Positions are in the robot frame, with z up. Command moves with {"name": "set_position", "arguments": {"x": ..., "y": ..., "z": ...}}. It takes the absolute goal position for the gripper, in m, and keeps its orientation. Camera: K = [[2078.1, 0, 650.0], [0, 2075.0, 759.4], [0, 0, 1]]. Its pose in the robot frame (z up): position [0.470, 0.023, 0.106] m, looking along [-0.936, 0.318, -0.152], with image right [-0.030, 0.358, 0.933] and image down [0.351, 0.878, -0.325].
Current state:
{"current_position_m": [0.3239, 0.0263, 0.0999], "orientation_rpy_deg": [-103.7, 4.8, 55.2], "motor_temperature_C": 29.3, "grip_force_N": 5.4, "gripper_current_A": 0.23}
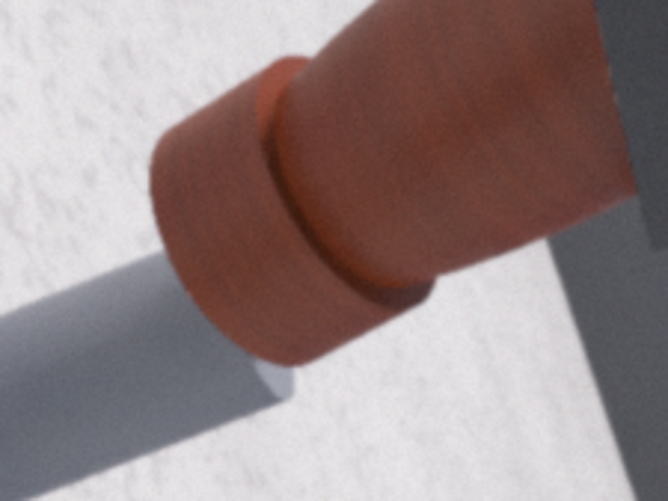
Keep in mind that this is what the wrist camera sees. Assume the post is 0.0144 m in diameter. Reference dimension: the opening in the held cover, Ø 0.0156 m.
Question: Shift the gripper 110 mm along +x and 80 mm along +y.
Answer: {"name": "set_position", "arguments": {"x": 0.4339, "y": 0.1063, "z": 0.0999}}

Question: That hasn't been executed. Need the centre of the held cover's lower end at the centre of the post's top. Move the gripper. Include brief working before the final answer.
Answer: Now at [0.3239, 0.0263, 0.0999]
Move by [-0.0121, 0.0054, -0.0045]
x: 0.3239 - 0.0121 = 0.3118
y: 0.0263 + 0.0054 = 0.0317
z: 0.0999 - 0.0045 = 0.0954
Final answer: {"name": "set_position", "arguments": {"x": 0.3118, "y": 0.0317, "z": 0.0954}}
